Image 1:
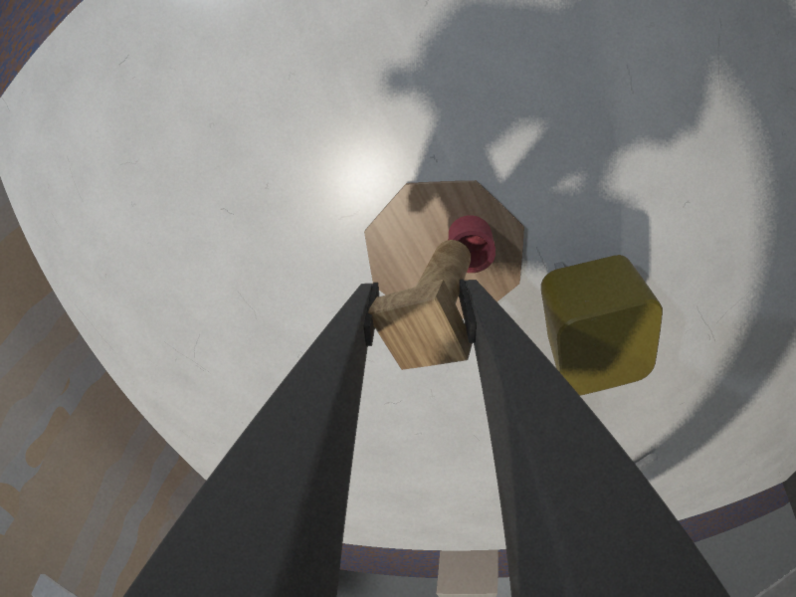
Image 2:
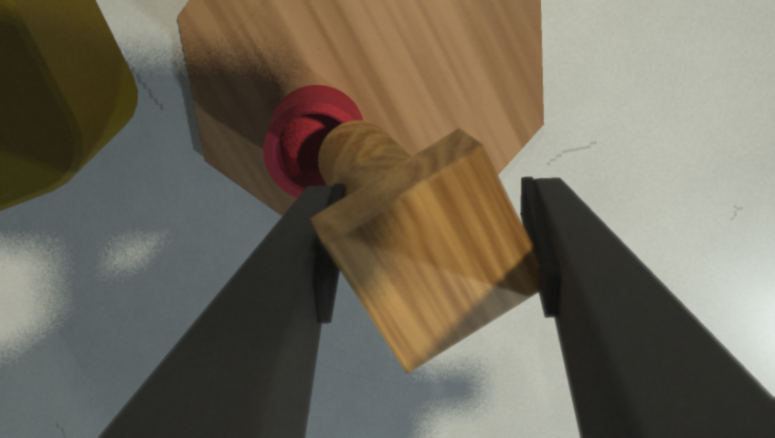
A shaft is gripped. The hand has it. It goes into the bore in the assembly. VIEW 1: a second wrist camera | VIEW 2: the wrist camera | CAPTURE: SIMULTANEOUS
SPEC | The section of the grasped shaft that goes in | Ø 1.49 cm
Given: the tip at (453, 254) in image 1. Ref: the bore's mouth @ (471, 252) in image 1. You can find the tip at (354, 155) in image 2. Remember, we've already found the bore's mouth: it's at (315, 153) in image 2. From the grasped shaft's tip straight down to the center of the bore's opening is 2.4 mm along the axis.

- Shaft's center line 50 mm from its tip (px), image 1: (419, 331)
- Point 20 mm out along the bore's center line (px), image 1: (474, 278)
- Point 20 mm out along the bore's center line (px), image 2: (311, 186)
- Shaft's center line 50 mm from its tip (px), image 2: (436, 256)
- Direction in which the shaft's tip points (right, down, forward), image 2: [-0.26, -0.34, 0.90]
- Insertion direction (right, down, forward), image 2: [-0.05, -0.36, 0.93]
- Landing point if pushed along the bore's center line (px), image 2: (354, 152)
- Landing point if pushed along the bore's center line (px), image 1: (453, 251)

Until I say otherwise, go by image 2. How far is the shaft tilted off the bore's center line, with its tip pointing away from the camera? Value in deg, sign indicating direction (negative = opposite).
+1

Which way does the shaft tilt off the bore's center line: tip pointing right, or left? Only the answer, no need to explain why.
Left

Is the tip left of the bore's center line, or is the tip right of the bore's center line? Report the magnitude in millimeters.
Right, 7.6 mm

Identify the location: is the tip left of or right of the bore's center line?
Right

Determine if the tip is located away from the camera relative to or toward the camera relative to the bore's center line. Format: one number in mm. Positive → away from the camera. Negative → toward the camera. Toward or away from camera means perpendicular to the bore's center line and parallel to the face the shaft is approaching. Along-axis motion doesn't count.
-0.5
